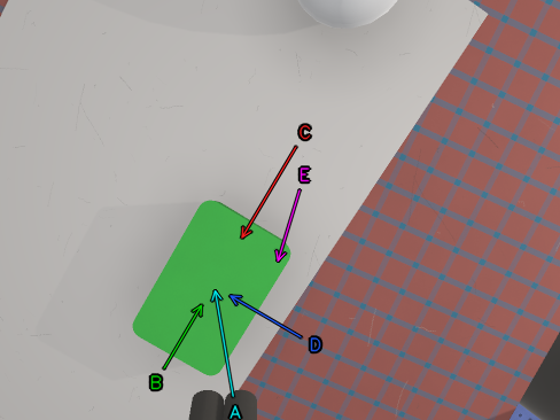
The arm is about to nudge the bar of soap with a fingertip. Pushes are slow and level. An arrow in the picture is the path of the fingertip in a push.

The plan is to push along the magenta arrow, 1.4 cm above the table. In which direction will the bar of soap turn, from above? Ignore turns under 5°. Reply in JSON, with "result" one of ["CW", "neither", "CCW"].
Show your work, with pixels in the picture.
The push goes from (299, 189) to (278, 260).
In the picture, it goes mostly down.
The center of mass is at (213, 286).
The push's line passes right of the center of mass.
Pushing down, right of the center of mass, turns it clockwise.
Answer: {"result": "CW"}
